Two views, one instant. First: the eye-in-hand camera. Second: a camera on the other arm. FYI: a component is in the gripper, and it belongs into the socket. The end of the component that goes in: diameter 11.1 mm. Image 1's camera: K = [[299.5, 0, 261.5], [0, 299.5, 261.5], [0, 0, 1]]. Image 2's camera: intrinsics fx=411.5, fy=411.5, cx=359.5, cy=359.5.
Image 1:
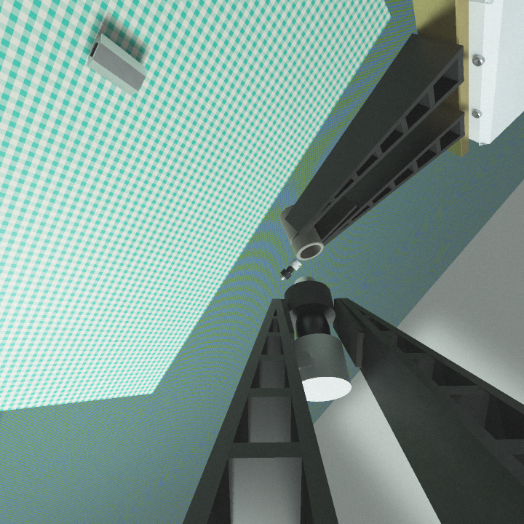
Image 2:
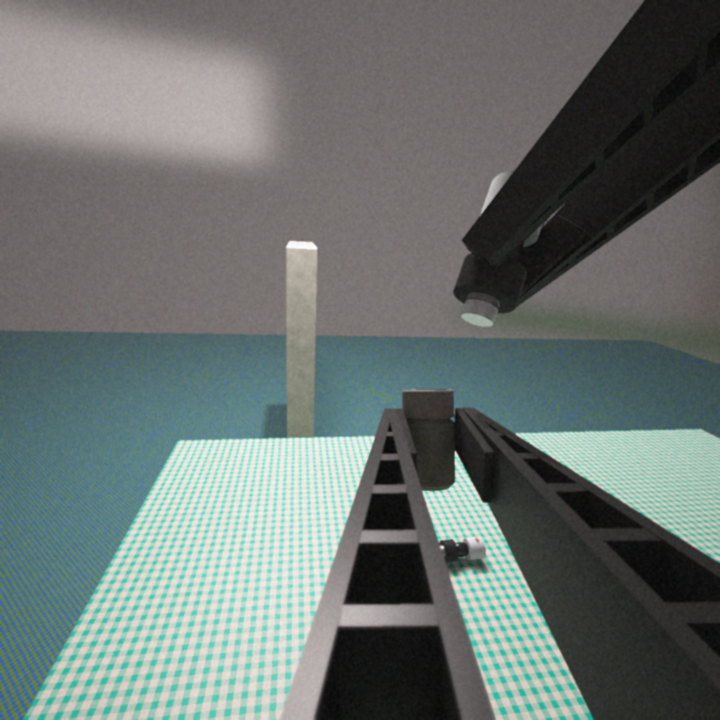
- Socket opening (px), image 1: [310, 251]
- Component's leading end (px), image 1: [305, 283]
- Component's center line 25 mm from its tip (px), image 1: [312, 328]
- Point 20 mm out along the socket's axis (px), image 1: [325, 282]
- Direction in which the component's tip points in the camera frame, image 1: [-0.01, -0.70, 0.72]
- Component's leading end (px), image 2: [476, 320]
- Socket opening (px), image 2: [427, 389]
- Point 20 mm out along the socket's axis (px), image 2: [426, 328]
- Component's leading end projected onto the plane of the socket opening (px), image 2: [478, 389]
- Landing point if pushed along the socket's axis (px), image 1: [288, 245]

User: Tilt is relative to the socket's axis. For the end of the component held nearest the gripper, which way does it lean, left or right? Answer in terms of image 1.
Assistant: left

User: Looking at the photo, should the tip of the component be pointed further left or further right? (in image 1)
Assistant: It should be pointed further left.

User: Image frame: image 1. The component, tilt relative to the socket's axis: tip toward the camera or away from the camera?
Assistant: Away

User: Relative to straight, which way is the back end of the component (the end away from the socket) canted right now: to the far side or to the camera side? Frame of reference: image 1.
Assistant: Camera side

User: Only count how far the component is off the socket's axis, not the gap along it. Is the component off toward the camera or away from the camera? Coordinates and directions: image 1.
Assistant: toward the camera

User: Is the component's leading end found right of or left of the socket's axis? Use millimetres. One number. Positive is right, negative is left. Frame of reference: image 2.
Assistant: 16.3
